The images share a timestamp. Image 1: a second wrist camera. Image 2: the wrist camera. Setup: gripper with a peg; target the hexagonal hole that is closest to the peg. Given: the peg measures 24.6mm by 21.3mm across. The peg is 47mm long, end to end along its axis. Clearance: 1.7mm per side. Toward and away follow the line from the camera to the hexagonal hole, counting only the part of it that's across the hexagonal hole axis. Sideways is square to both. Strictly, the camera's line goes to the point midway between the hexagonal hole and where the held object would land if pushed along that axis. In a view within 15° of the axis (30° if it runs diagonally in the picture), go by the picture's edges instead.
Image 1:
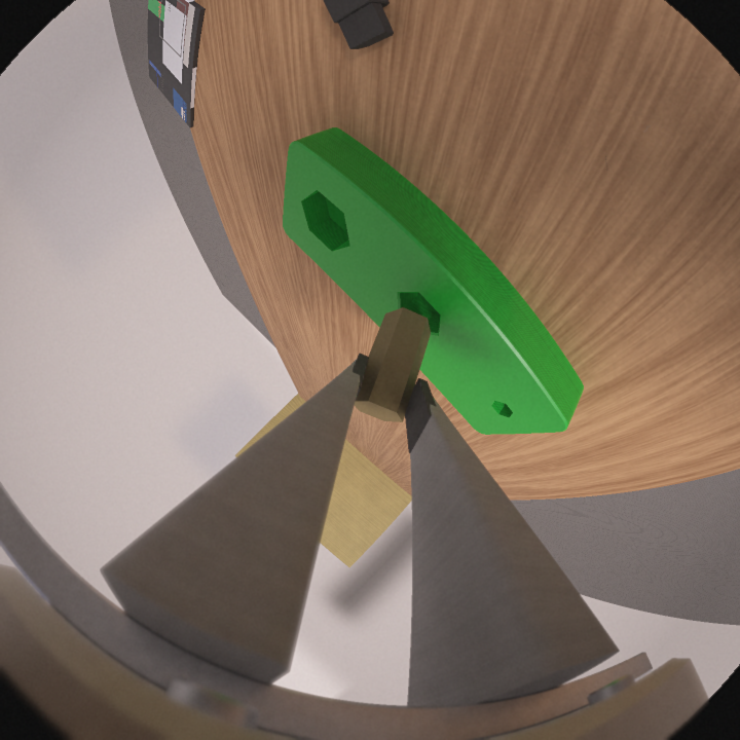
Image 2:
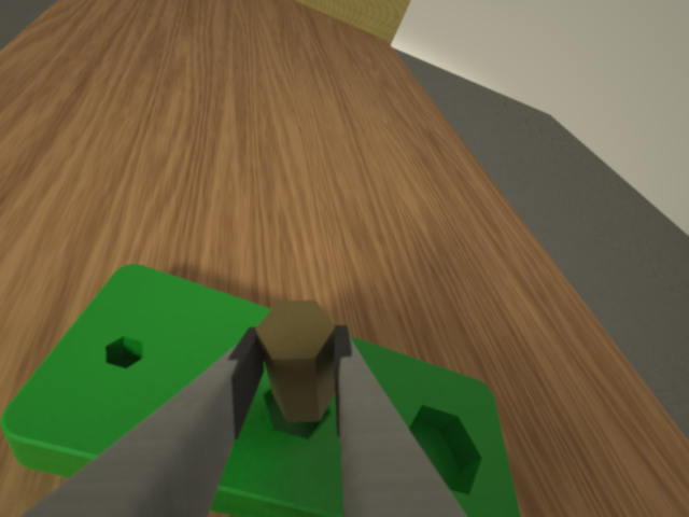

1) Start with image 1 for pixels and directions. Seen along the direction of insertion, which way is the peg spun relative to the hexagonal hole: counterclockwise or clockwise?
It's spun counterclockwise.

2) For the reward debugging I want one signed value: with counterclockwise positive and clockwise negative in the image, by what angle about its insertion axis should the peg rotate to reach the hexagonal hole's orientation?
-9°

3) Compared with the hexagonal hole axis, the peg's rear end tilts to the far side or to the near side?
Near side

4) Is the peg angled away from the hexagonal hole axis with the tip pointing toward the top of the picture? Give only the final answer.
Yes
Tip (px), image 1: [408, 323]
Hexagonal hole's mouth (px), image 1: [418, 313]
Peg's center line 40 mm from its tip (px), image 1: [382, 396]
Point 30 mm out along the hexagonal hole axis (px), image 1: [379, 352]
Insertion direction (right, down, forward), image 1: [0.66, -0.67, 0.33]
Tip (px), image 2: [304, 394]
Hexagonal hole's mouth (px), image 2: [297, 403]
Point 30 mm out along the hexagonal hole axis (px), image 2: [323, 367]
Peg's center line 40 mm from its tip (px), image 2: [297, 340]
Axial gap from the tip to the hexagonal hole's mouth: 8 mm
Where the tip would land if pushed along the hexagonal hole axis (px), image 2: [297, 403]
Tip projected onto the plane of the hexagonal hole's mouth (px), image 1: [418, 313]

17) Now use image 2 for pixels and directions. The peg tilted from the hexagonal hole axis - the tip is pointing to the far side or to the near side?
Far side
